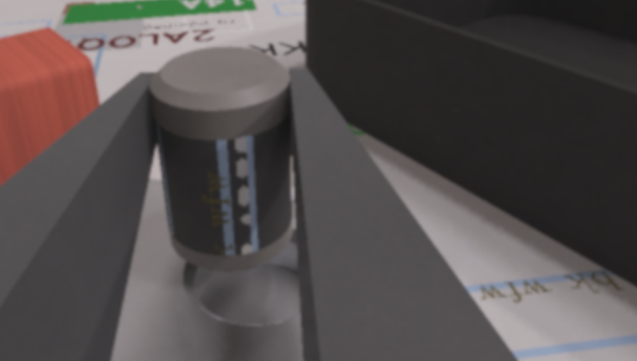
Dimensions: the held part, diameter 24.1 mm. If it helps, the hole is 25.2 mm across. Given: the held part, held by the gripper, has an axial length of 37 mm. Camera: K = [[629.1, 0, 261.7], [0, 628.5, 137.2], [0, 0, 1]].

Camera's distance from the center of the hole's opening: 12.6 cm
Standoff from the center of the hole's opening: 4.0 mm
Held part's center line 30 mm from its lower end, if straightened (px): (221, 102)
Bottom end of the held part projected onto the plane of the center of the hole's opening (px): (233, 253)
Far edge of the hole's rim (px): (254, 229)
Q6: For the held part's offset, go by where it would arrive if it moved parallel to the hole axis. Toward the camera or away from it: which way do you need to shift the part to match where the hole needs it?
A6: Toward
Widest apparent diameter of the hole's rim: 129 px
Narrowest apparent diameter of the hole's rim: 87 px
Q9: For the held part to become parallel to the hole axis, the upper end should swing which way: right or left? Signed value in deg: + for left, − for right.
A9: 0
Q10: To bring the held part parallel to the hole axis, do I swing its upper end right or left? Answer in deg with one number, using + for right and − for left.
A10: 0
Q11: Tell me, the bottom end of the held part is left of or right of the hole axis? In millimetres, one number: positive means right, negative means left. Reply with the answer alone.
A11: -4.7
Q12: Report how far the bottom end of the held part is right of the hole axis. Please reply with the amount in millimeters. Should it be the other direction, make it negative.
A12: -4.7
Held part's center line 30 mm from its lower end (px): (221, 102)
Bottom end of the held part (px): (231, 237)
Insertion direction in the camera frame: [0.03, 0.87, 0.49]
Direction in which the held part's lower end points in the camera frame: [0.03, 0.87, 0.49]
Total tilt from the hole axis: 0 degrees
